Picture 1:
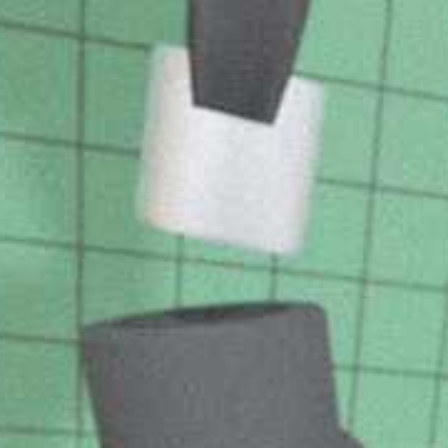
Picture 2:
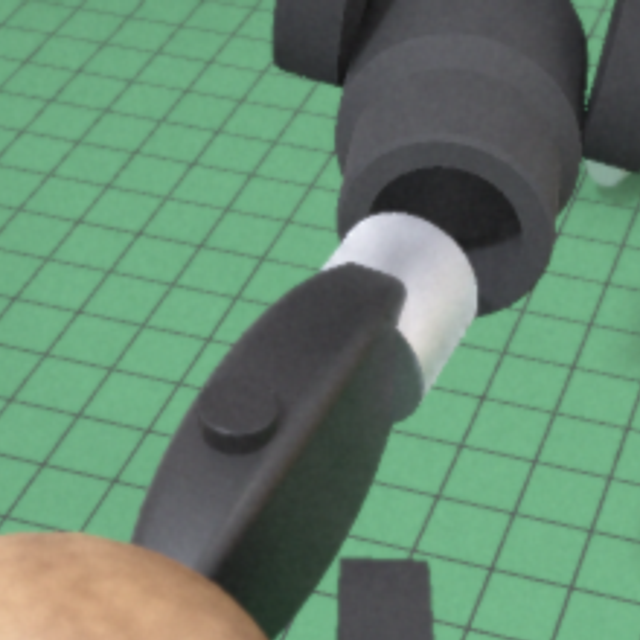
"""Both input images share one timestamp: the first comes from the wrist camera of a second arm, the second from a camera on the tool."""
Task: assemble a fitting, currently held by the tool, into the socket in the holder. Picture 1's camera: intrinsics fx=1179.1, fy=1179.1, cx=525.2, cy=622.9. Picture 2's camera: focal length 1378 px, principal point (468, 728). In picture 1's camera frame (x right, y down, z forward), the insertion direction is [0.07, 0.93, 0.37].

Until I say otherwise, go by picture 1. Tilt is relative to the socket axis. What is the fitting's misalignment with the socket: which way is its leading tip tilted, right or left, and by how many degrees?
Left, 17 degrees
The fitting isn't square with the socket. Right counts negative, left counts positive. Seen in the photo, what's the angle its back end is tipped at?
-17°
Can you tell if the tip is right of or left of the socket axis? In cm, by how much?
Right, 0.2 cm
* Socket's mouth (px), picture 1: (203, 315)
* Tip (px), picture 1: (219, 235)
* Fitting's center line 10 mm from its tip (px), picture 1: (241, 71)
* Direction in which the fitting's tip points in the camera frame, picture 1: [-0.22, 0.92, 0.31]
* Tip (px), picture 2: (412, 276)
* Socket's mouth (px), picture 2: (444, 235)
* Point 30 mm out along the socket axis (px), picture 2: (394, 548)
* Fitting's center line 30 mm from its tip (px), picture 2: (212, 567)
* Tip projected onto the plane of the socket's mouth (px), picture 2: (419, 233)
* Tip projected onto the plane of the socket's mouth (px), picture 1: (231, 312)
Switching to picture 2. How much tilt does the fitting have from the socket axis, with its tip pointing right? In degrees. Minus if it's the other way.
17
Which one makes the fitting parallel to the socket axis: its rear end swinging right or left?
Right
